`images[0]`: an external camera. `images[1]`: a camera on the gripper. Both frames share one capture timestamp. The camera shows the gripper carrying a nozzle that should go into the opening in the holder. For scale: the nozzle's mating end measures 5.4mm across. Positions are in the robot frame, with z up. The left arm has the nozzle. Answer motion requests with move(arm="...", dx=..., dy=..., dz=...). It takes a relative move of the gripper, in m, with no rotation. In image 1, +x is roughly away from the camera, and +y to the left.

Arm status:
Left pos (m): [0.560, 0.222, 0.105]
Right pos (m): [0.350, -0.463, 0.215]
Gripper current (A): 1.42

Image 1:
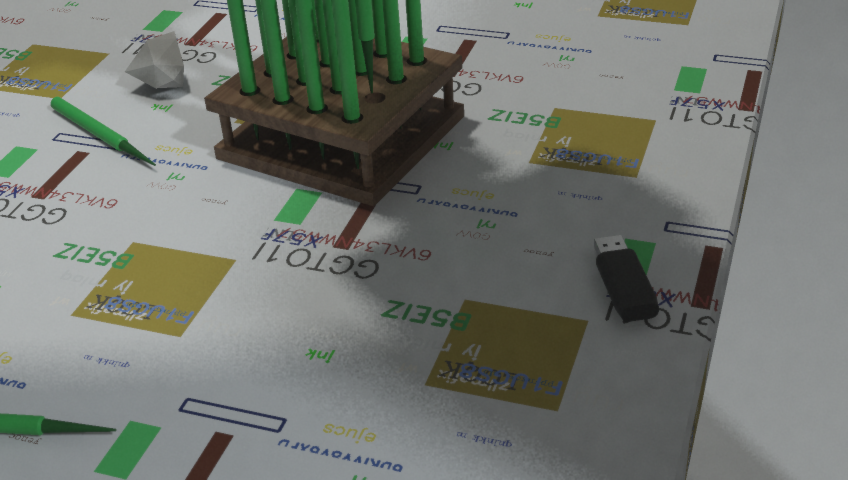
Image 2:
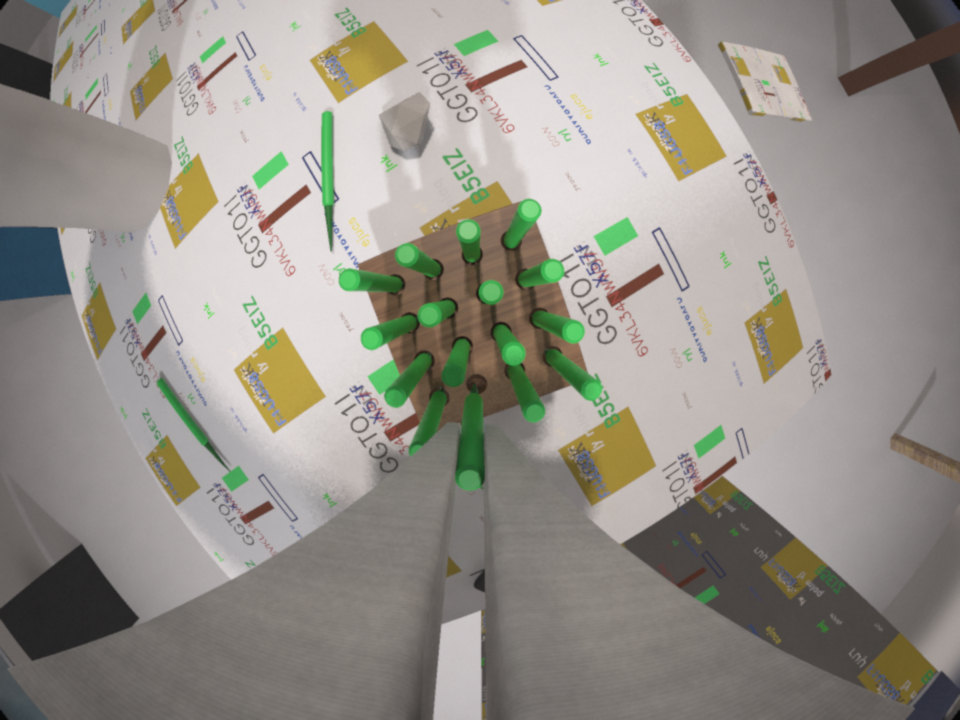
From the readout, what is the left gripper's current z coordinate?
0.105 m
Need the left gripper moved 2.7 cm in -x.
move(arm="left", dx=-0.027, dy=0.000, dz=0.000)
